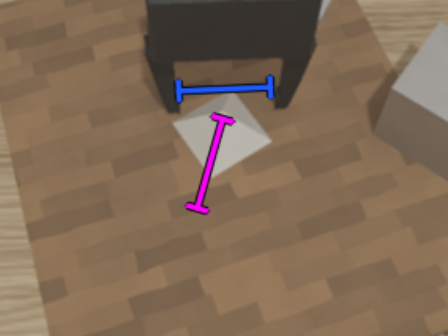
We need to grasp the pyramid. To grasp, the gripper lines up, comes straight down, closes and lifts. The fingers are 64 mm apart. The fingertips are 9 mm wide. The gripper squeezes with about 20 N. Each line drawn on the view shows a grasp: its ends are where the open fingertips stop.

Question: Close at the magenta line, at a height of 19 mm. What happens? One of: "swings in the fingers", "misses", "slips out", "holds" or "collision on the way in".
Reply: collision on the way in
